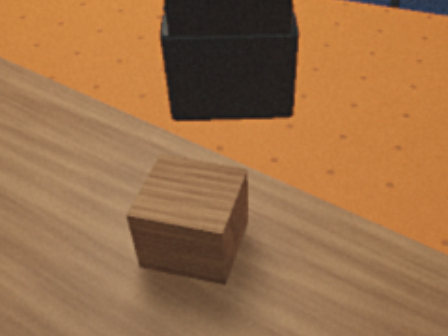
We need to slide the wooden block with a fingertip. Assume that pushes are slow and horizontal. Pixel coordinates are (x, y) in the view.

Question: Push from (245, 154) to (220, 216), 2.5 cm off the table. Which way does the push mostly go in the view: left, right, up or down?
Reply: down

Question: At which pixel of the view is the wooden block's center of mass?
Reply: (192, 218)

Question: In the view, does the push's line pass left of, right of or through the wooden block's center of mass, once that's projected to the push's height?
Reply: Right of it

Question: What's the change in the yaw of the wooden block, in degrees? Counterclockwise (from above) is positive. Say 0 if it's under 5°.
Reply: -41
